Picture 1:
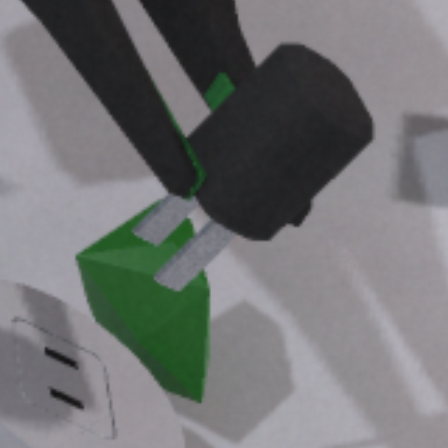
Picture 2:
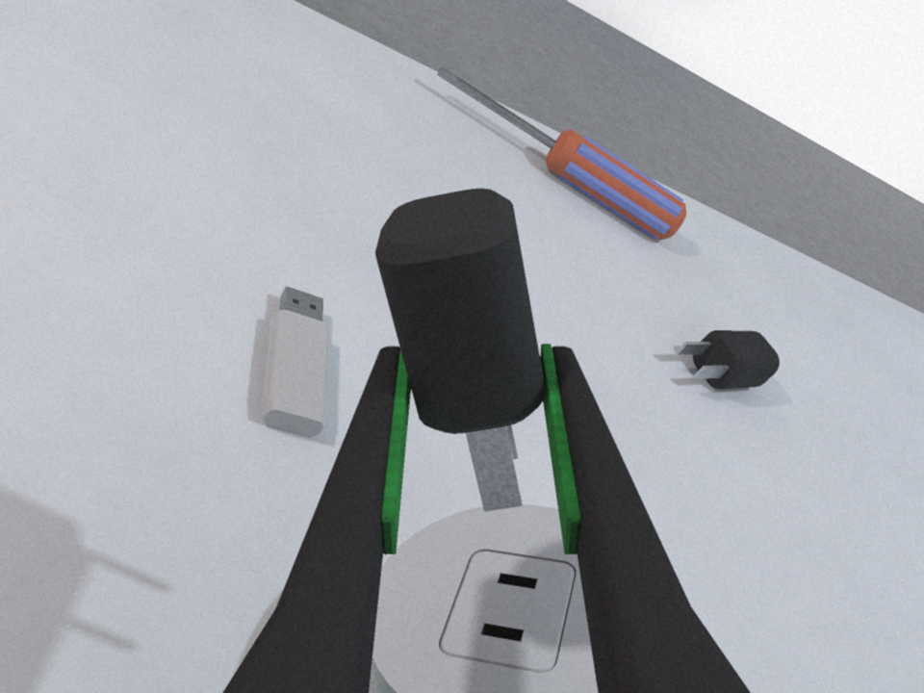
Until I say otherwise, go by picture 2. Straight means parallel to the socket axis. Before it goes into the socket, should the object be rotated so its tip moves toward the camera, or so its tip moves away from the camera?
It should be rotated so its tip moves away from the camera.
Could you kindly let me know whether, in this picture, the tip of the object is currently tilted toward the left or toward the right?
The tip is tilted toward the right.
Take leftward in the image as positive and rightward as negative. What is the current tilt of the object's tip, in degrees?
-7°
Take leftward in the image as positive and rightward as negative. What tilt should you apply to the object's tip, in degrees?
7°
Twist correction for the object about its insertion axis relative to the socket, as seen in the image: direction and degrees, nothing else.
clockwise 16°
